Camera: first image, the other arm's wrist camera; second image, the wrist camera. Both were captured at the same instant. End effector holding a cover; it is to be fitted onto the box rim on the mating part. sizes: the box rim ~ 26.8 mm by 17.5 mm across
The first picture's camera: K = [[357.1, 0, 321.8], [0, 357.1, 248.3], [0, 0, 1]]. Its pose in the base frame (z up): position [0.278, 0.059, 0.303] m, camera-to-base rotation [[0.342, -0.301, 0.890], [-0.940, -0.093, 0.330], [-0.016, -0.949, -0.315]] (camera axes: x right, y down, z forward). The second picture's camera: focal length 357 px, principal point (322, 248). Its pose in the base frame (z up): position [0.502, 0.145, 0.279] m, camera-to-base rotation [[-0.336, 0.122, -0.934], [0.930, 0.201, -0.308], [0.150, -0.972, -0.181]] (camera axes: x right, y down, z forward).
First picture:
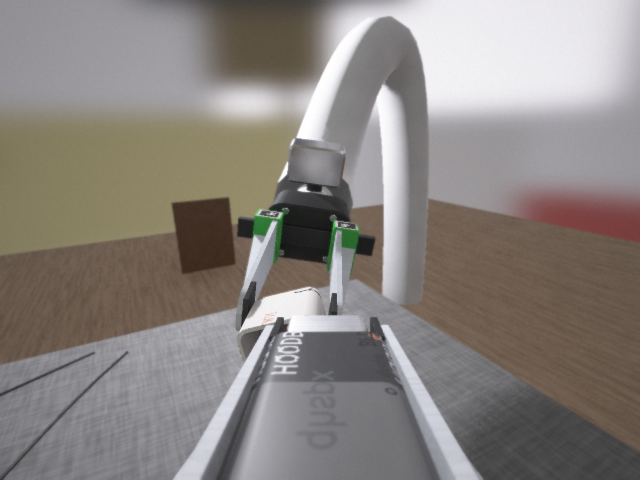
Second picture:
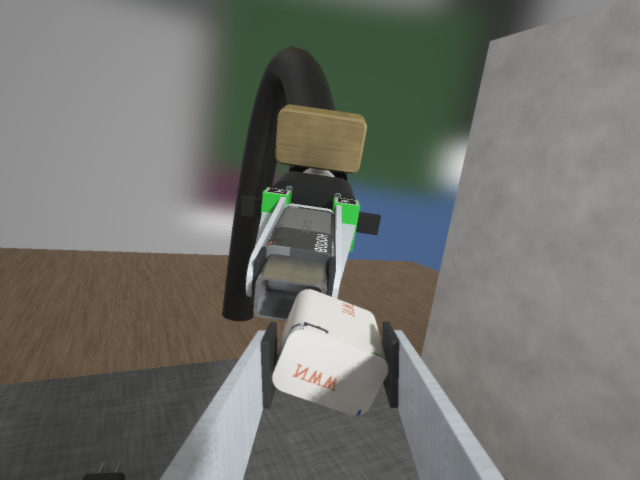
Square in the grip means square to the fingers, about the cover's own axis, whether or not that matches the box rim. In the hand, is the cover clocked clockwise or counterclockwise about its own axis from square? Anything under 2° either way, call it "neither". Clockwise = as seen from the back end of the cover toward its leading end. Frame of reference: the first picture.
clockwise
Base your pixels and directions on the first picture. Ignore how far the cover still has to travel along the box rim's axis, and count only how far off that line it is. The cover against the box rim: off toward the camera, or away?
away
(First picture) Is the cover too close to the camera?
No.
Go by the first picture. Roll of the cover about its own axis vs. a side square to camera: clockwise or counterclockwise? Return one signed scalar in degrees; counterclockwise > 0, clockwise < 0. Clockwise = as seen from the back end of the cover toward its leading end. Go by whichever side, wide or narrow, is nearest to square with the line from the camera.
-27
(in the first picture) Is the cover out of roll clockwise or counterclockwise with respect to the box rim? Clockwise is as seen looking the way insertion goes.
clockwise
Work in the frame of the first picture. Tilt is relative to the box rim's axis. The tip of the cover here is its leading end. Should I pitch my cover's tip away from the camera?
No.
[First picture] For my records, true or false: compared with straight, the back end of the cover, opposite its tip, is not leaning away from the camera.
True
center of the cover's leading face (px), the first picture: (282, 349)
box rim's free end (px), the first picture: (327, 339)
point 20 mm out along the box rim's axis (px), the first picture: (327, 319)
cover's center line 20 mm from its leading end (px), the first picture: (287, 325)
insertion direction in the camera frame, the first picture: [-0.01, 0.15, -0.99]
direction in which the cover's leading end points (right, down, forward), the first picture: [0.00, 0.23, -0.97]
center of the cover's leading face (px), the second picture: (329, 325)
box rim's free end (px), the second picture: (289, 301)
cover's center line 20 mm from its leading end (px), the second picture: (329, 354)
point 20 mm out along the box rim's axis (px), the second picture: (282, 330)
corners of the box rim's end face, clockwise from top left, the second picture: (256, 276), (327, 286), (320, 325), (252, 316)
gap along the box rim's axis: 3.7 mm
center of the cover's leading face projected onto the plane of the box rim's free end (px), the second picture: (329, 319)
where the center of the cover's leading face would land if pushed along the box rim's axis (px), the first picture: (281, 353)
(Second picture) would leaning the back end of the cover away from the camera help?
yes
